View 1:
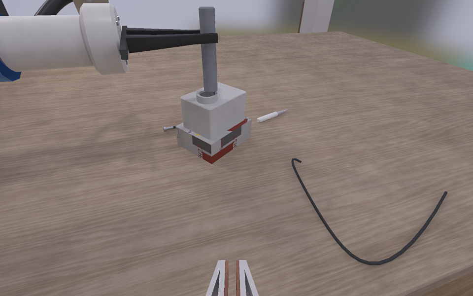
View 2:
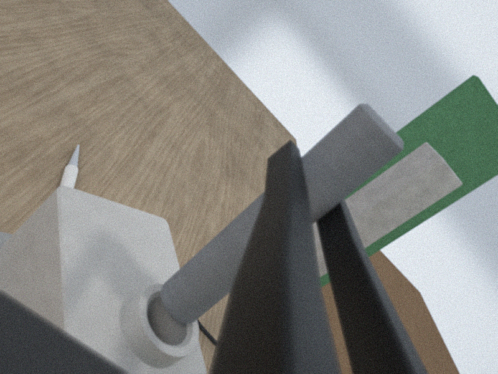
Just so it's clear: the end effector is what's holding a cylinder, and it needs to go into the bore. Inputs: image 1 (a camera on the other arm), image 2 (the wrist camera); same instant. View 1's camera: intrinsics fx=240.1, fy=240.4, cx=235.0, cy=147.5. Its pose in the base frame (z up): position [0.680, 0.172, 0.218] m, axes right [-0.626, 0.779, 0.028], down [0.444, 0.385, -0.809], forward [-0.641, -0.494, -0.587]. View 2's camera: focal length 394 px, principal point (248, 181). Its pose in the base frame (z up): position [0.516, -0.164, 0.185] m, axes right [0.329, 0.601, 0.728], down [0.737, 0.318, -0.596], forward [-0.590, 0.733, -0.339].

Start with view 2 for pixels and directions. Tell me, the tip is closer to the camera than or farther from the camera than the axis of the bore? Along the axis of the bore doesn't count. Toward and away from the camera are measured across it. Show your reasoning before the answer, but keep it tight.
View 2: tip at (178, 302), bore at (170, 318)
View 1: tip at (210, 90), bore at (206, 93)
Let g be the gap along the axis, d the offset away from view 2's camera, and s the offset downward in view 2
s ≈ -3.0 mm
In view 2 it looks 5.5 mm out along the axis: 0.77 g + 0.64 d + 0.01 s = 5.5
In view 1 it looks 5.7 mm across the axis (right is positive): 0.96 d - 0.27 s = 5.7
Solving: g = 2.9 mm, d = 5.1 mm
=> farther
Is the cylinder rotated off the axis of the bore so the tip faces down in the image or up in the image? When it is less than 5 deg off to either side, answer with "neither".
neither
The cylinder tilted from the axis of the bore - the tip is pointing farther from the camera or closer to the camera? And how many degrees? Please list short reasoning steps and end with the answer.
Tip at (178, 302)
50 mm back along its center line: (266, 226)
If it were straight, that would be at (274, 232)
The difference has a component of 1.8 px closer to the camera
At about 1.05 px/mm, that's 1.8 / 1.05 = 1.7 mm
Its rear end leans asin(1.7 / 50) = 2° that way, so its tip points farther from the camera
=> 2 deg farther
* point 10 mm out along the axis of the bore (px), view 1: (206, 86)
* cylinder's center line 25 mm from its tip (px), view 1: (209, 72)
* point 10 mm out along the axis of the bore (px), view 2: (188, 305)
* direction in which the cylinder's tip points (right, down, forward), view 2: [-0.68, 0.64, 0.36]
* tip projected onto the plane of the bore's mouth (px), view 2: (173, 306)
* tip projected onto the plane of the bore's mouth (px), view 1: (210, 92)
